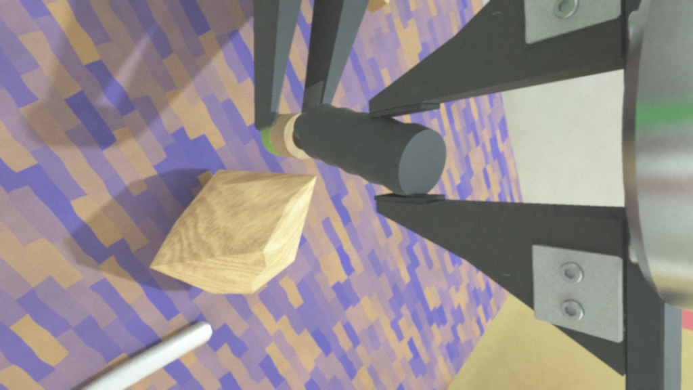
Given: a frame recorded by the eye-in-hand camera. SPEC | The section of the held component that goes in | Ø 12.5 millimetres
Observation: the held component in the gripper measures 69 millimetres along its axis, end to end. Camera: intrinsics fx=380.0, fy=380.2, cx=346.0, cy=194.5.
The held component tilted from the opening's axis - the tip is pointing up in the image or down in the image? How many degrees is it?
Up, 9°
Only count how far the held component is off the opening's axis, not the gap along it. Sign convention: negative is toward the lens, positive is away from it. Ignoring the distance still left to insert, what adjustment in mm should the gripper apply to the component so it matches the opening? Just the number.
14.2
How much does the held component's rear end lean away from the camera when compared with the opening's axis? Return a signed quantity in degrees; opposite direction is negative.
0
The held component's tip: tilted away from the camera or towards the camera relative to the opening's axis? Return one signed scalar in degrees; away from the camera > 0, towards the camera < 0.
0
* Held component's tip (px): (305,126)
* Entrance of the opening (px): (304,136)
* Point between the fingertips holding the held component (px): (380,156)
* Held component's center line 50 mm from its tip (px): (382,151)
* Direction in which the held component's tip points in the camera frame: [-0.61, -0.30, 0.74]
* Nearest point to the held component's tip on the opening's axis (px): (331,137)
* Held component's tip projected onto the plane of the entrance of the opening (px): (279,126)
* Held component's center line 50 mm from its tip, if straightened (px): (384,127)
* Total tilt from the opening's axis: 9°
